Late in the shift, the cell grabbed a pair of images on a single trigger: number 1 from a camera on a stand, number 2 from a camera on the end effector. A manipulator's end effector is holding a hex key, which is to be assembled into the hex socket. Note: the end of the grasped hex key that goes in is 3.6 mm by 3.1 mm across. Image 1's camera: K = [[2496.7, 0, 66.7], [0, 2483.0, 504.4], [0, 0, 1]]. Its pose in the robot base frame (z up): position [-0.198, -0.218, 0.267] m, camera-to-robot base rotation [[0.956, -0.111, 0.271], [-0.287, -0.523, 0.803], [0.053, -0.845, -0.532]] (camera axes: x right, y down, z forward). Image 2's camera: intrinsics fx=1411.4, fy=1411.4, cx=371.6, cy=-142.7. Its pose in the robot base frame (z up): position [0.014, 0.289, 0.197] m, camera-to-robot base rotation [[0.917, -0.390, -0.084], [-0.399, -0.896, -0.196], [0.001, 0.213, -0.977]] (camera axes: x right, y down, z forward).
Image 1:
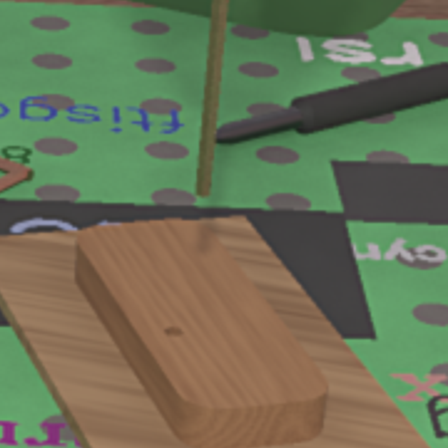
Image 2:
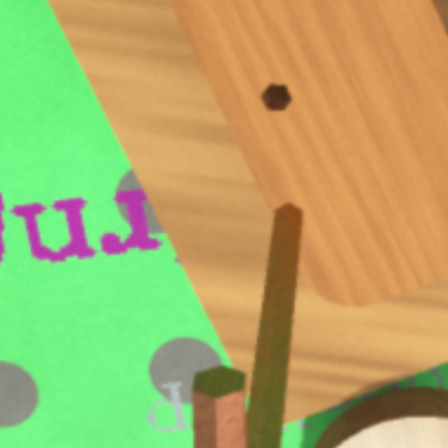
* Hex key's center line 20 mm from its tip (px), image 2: (278, 307)
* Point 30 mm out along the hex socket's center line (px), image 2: (259, 195)
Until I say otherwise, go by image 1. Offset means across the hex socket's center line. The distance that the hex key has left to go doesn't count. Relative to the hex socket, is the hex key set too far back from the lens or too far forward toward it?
Too far forward toward the lens, 1.1 mm.
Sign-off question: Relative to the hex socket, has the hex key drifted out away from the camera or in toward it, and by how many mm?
In toward the camera, 1.1 mm
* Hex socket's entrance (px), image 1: (173, 331)
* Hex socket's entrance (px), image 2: (276, 97)
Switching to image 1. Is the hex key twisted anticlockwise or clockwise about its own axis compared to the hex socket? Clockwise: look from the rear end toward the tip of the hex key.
Clockwise
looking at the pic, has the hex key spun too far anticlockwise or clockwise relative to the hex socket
clockwise
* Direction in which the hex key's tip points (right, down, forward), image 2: [0.00, -0.21, 0.98]
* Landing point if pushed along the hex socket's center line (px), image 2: (302, 104)
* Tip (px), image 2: (289, 215)
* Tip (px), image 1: (202, 194)
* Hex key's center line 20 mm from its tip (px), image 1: (210, 105)
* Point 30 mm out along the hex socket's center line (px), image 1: (184, 205)
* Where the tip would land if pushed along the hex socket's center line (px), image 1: (189, 335)
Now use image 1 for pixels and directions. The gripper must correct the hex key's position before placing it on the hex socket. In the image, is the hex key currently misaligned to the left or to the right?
To the right
